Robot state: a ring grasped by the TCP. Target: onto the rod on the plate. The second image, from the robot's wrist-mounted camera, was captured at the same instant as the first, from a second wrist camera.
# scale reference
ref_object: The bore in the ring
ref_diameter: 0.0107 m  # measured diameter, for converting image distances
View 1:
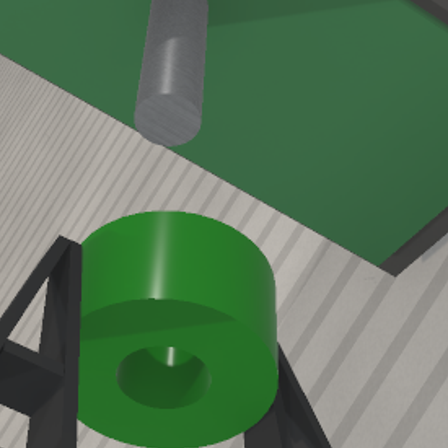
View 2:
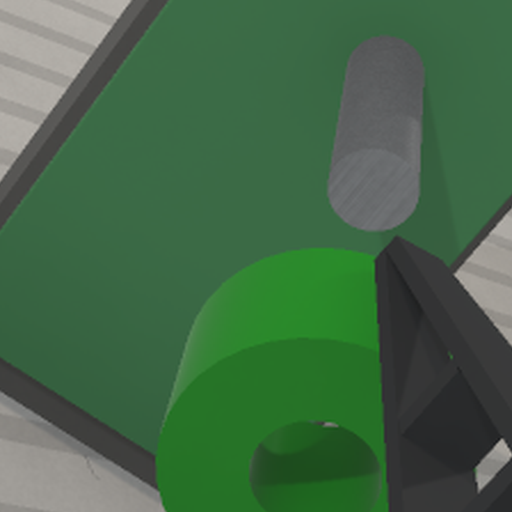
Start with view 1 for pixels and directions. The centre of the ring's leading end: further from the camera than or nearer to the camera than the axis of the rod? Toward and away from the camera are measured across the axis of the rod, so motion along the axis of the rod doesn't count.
Further

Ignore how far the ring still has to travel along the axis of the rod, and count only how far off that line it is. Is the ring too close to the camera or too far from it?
Too far
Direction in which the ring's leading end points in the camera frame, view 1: [0.04, -0.51, 0.86]
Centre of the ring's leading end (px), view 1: (171, 286)
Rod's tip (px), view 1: (167, 120)
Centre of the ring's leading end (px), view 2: (328, 374)
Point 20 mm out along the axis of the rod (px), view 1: (157, 218)
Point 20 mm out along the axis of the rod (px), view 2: (362, 295)
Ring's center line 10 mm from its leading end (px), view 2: (318, 449)
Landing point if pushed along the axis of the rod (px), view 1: (183, 133)

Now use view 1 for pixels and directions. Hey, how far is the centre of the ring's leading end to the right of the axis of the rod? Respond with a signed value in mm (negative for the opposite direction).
2.6
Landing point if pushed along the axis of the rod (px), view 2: (350, 209)
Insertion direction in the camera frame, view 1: [0.04, -0.51, 0.86]
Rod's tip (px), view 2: (373, 190)
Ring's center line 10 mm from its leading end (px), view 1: (165, 353)
